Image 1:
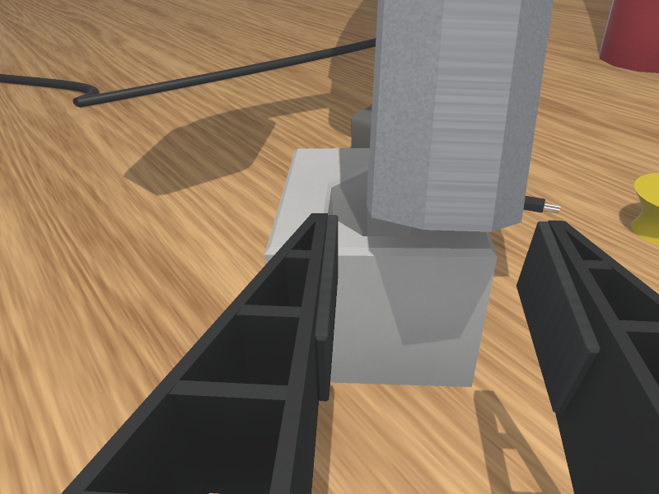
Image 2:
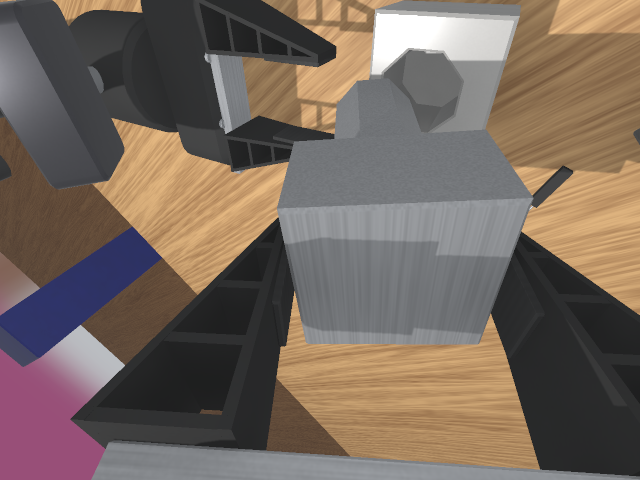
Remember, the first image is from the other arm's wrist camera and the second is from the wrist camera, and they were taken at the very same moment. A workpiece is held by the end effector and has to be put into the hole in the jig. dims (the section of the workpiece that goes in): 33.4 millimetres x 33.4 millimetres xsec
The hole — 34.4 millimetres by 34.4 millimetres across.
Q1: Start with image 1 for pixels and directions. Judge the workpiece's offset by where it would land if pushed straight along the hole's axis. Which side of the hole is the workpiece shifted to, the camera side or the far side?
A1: The camera side, 17.4 mm.

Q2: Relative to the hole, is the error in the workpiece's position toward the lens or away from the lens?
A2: Toward the lens

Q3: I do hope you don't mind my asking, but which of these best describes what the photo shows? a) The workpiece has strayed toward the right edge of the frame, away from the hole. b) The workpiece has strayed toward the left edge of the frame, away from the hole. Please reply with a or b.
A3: a

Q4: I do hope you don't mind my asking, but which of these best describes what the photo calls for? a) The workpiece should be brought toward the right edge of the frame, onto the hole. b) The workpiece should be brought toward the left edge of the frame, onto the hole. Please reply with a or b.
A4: b

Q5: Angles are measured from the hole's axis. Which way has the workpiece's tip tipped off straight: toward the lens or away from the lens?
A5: Toward the lens, by 21°.
